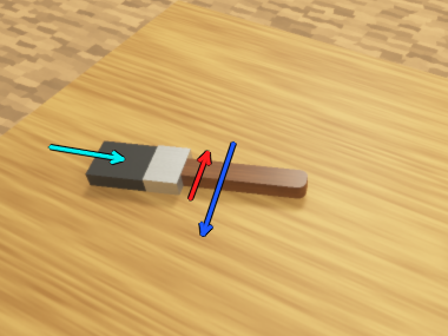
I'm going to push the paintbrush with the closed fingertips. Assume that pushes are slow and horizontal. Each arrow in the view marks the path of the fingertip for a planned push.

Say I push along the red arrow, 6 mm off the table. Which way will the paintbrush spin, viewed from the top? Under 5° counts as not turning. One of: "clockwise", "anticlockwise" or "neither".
anticlockwise
